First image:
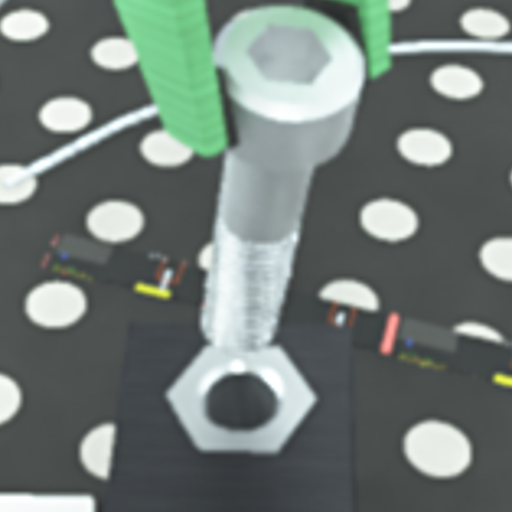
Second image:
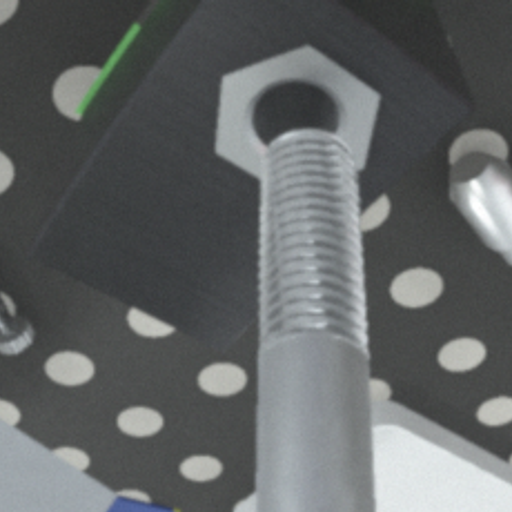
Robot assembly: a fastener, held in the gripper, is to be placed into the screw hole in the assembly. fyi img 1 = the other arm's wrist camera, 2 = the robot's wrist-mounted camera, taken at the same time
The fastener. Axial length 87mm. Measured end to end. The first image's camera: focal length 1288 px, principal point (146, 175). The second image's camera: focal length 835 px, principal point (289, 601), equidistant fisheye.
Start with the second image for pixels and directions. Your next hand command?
Swing the fastener's back end 13° to the near side, pivoting on its leading end. Shift the fastener 2 mm left and 3 mm to the far side. Then slide it straight in.
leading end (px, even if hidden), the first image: (238, 326)
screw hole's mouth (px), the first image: (240, 396)
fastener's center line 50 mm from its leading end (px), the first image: (264, 189)
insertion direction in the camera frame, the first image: [0.08, 0.74, 0.67]
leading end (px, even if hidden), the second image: (309, 160)
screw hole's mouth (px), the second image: (295, 123)
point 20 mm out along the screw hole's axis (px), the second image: (296, 174)
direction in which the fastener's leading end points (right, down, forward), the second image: [0.00, -0.95, 0.30]
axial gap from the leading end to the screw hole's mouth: 20 mm
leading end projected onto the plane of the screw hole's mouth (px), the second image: (307, 110)
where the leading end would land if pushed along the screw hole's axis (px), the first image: (241, 383)
